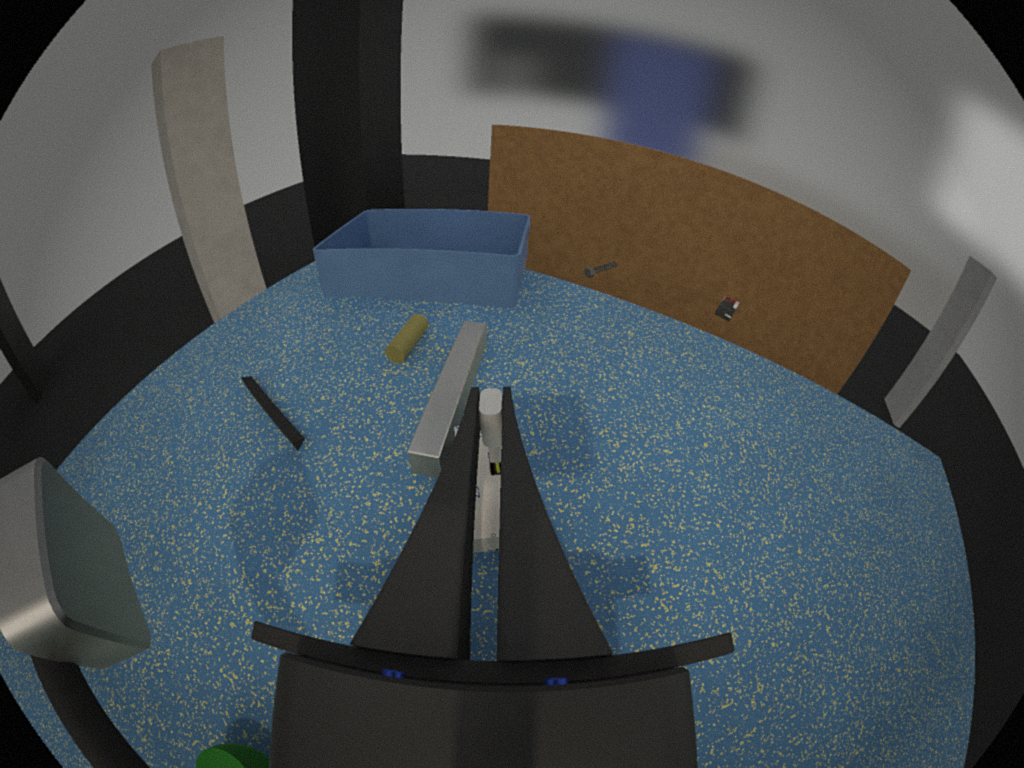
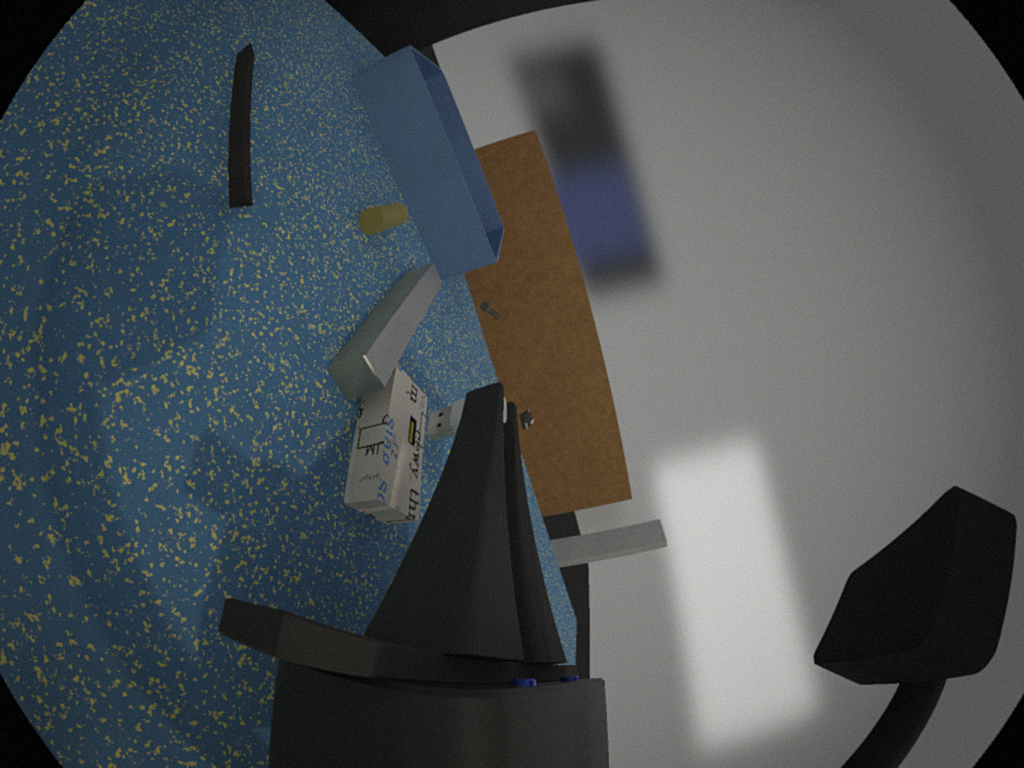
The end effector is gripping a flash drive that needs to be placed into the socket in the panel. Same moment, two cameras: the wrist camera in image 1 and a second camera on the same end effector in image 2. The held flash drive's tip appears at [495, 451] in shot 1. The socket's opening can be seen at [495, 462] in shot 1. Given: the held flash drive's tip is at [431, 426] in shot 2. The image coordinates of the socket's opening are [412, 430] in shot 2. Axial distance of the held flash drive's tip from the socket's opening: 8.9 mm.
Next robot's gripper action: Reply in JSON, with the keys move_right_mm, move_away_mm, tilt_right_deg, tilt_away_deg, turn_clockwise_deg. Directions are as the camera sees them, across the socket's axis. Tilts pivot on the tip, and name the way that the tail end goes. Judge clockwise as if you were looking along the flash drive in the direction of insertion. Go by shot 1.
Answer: {"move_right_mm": 0.0, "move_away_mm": 0.0, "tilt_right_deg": 5, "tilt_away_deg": 1, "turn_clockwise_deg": -9}
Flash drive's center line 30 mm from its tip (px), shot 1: [490, 403]
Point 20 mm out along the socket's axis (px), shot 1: [496, 434]
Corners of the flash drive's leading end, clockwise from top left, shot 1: [490, 440], [501, 439], [500, 462], [489, 462]
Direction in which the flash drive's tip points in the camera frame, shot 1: [0.01, 0.69, 0.72]
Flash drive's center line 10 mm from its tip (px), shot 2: [452, 420]
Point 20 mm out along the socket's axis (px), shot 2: [455, 420]
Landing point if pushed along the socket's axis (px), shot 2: [412, 430]
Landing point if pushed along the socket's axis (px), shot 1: [495, 462]
